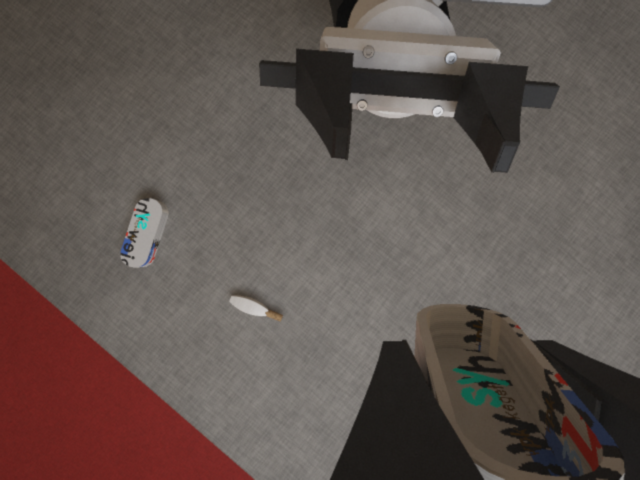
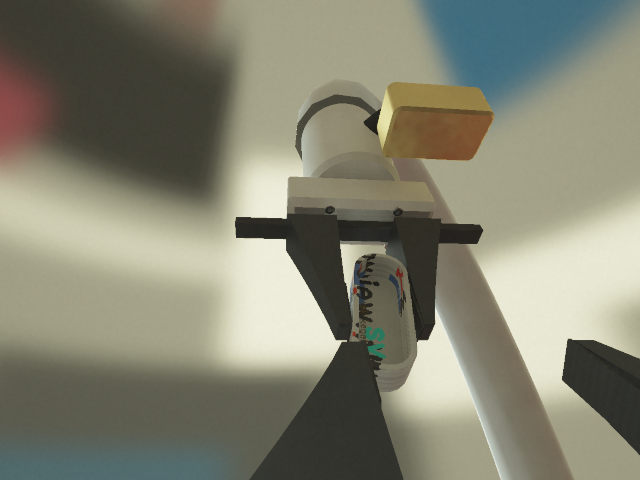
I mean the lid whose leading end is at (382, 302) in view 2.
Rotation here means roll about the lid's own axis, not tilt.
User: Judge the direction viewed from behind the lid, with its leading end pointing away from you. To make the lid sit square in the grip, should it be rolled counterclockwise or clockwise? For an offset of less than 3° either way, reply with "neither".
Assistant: clockwise
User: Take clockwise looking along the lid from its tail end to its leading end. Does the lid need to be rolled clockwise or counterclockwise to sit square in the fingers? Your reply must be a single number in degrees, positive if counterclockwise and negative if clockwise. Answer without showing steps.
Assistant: -9
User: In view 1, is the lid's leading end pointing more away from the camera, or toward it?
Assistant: toward
